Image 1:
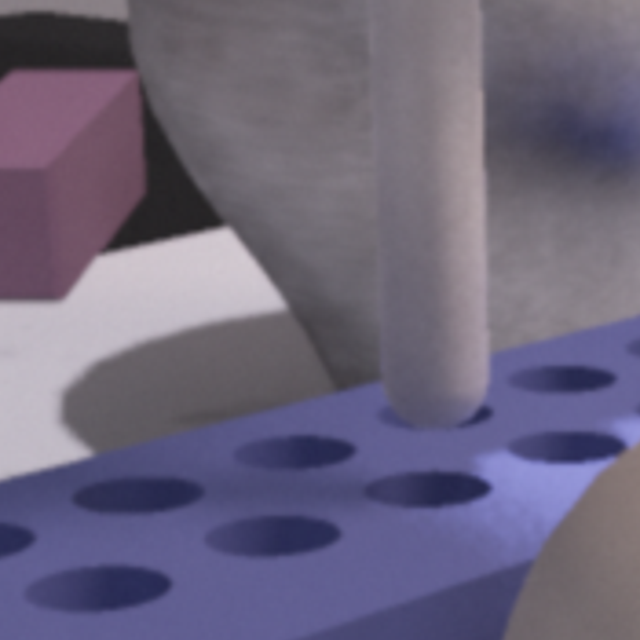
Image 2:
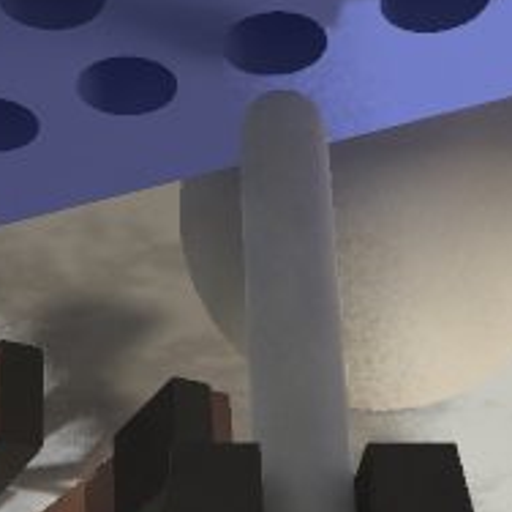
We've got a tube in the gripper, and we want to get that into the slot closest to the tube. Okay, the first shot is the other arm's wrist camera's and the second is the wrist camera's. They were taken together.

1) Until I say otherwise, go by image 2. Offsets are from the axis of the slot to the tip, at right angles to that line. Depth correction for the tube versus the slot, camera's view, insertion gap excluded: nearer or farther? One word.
nearer
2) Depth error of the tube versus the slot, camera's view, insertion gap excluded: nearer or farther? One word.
farther
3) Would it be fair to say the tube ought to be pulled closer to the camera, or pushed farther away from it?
pulled
